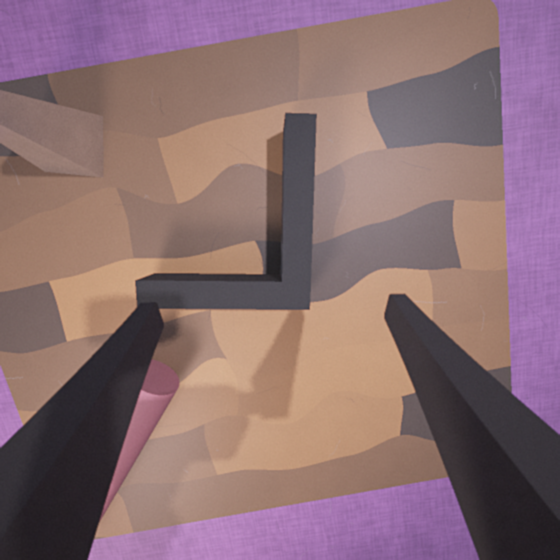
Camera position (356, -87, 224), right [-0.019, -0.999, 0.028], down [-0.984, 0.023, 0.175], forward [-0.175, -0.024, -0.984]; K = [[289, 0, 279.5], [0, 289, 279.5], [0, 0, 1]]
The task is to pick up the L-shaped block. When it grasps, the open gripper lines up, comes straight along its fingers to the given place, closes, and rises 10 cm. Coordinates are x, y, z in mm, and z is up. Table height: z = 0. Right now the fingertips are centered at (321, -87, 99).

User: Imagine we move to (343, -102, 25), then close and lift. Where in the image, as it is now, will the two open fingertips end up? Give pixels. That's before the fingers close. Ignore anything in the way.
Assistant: (219, 251) and (366, 246)

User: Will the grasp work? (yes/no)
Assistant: yes

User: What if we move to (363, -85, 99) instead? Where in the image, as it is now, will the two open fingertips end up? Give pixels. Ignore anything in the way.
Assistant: (144, 215) and (384, 208)

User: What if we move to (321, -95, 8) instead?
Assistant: (216, 278) and (349, 273)
